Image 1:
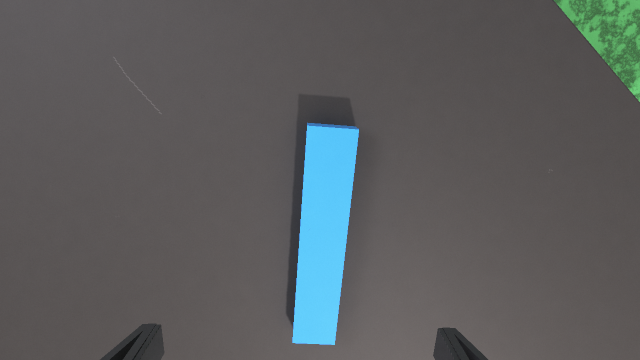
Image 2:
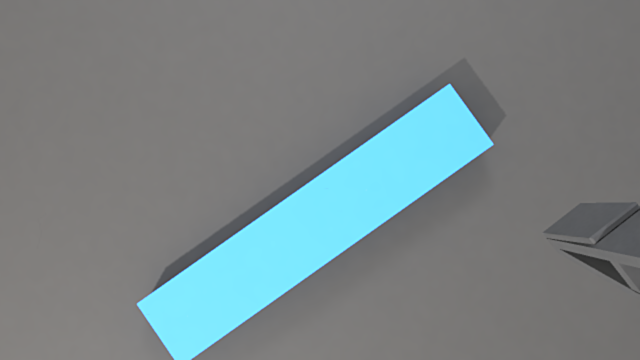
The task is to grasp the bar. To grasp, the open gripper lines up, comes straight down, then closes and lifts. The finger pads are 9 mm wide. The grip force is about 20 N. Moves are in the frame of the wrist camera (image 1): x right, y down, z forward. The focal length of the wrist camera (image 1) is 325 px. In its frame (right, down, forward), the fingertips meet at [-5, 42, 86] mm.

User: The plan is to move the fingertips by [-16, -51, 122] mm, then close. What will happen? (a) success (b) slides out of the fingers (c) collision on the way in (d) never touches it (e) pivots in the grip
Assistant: c
